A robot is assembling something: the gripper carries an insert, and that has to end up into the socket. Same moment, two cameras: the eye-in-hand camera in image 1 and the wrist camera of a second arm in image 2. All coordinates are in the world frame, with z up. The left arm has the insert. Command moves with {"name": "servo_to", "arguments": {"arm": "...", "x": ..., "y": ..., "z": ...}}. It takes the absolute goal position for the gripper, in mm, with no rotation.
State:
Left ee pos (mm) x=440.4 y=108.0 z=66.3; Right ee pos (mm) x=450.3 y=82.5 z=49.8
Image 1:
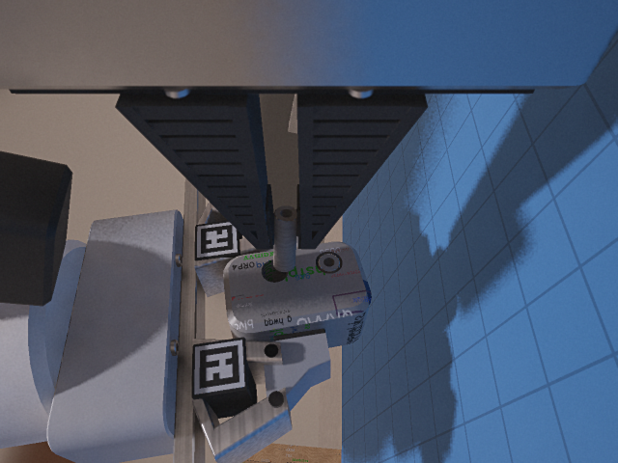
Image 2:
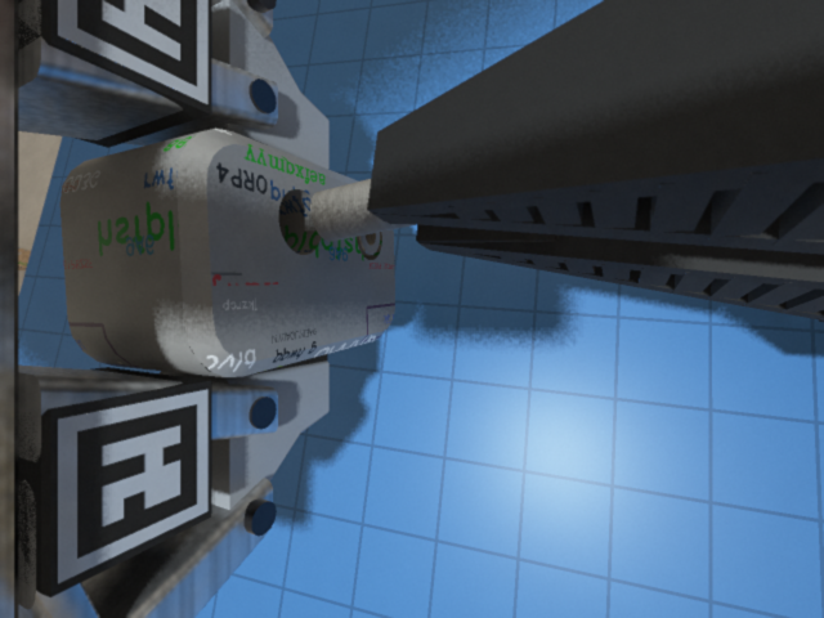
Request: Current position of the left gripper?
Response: x=440.4 y=108.0 z=66.3
